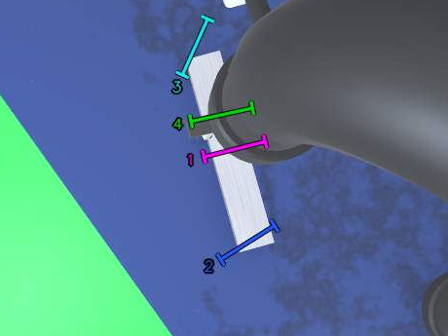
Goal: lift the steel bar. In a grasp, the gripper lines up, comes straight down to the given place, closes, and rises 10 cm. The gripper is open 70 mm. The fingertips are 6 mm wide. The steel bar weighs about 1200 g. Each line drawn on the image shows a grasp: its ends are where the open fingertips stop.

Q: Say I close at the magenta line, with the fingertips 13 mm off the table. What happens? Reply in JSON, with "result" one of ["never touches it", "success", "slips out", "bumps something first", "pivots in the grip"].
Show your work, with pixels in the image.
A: Open fingertips: (203, 156) and (265, 141)
Way in: clear.
The fingers overlap it by 5 mm from their tips.
Width at the pads: 38 mm
Once gripped, the pads press on it head-on.
Weight: about 1200 g
Center of mass: (229, 150), 0 mm horizontally from the middle of where it's gripped
The pads can hold that.
Answer: {"result": "success"}
